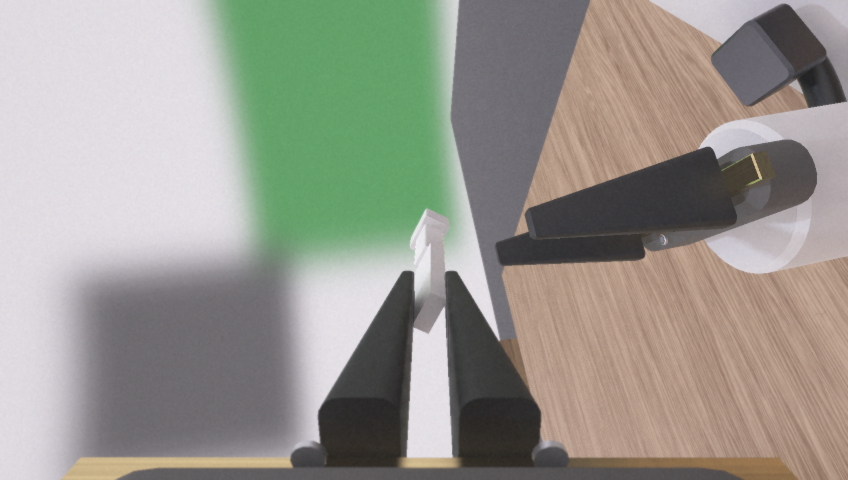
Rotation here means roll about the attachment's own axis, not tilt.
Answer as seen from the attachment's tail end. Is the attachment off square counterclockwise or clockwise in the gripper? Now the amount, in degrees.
Clockwise, 26°

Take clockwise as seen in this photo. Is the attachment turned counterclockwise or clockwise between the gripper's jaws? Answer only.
Clockwise

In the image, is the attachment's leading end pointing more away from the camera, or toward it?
Away
